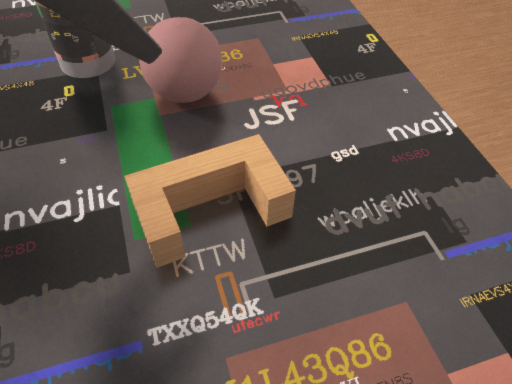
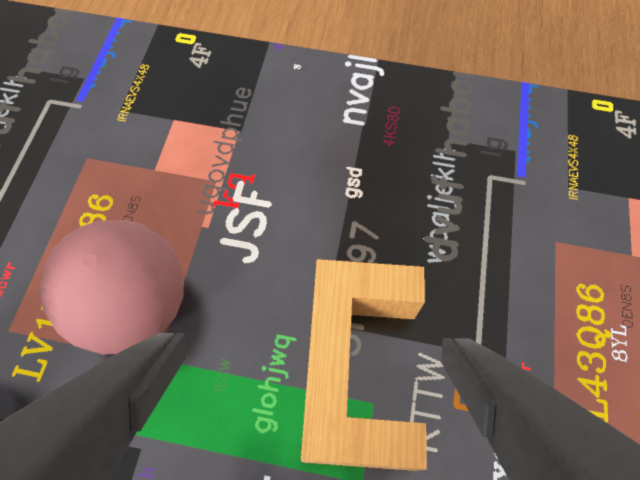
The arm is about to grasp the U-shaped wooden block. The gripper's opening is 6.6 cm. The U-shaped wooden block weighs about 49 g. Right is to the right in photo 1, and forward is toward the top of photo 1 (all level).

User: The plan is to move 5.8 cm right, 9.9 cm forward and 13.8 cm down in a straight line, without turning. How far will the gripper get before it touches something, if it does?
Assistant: About 10.2 cm
